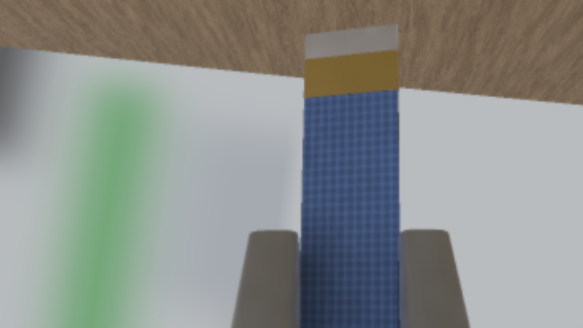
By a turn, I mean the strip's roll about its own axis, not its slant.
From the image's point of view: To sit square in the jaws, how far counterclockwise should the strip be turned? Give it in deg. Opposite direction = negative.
-19.7
